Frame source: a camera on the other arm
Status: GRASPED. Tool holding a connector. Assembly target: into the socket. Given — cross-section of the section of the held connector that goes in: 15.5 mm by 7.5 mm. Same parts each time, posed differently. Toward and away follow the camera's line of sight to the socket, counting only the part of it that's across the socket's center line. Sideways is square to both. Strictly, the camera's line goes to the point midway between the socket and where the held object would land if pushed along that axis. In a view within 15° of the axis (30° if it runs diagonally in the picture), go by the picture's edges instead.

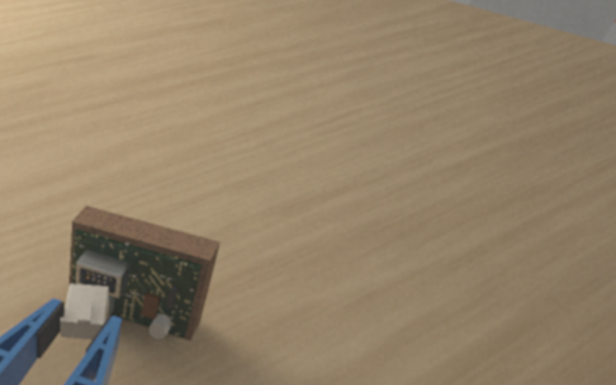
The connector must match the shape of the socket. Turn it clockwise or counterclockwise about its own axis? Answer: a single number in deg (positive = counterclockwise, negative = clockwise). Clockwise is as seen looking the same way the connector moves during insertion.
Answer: -1.7
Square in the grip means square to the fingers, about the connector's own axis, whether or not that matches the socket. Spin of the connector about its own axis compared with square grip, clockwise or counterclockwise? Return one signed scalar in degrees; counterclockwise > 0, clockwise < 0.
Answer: -0.2
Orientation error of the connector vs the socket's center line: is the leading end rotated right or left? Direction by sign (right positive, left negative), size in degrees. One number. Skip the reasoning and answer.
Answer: -17.1
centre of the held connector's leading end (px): [88, 292]

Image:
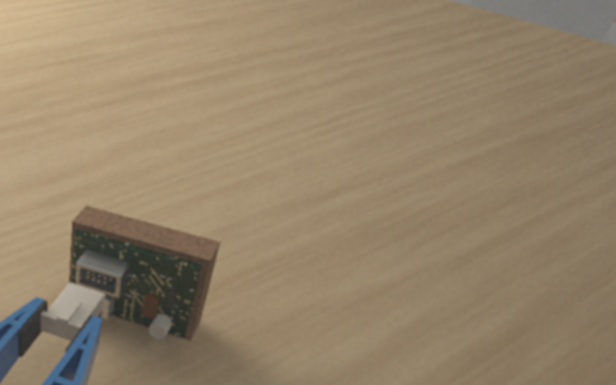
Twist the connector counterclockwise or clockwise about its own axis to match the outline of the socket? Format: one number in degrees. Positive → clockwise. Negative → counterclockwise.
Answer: 0.0
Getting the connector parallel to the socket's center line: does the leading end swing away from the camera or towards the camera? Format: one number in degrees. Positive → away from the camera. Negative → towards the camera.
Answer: 0.0
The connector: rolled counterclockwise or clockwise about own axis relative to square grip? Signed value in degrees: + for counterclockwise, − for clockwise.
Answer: 0.0
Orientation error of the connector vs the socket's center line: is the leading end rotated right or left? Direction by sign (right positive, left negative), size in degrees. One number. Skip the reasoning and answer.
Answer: 0.0
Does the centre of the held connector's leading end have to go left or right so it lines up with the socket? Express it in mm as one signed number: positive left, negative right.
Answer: 0.0
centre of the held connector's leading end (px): [86, 295]

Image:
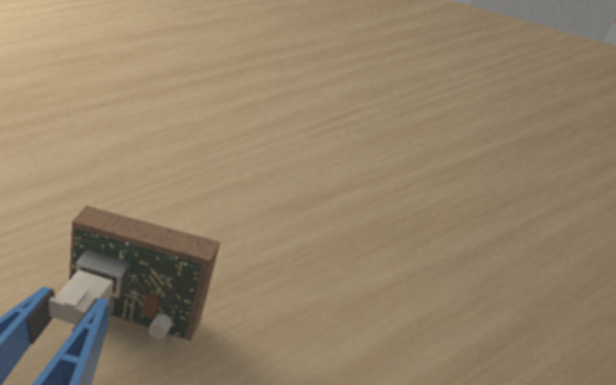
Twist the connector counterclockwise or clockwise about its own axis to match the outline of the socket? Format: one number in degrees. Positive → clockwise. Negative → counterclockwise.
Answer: +1.0
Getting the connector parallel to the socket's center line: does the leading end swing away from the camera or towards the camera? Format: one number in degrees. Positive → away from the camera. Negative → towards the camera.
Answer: +1.0
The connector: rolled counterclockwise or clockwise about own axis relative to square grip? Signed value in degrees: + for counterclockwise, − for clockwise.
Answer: -6.2
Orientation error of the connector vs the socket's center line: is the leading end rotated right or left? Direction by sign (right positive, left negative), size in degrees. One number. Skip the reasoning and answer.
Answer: +2.0
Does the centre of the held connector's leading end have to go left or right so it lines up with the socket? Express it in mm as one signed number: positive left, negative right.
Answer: -0.2
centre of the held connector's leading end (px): [95, 282]
